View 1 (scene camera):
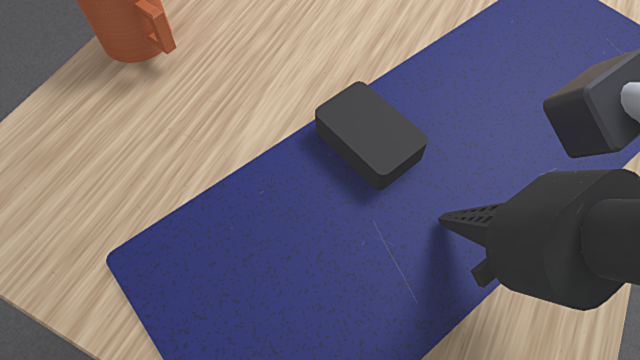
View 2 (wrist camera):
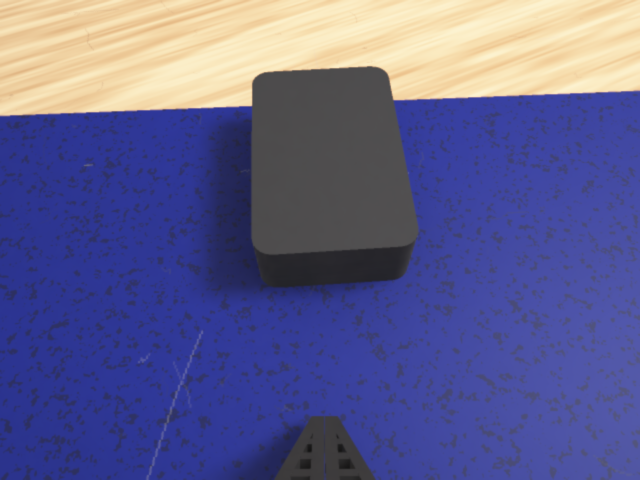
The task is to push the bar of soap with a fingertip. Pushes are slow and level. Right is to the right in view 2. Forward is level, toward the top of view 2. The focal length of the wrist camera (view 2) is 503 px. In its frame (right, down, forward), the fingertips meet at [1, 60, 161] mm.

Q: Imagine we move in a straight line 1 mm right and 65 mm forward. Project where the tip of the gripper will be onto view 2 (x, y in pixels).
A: [325, 250]

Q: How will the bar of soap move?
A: It slides along with almost no turn.
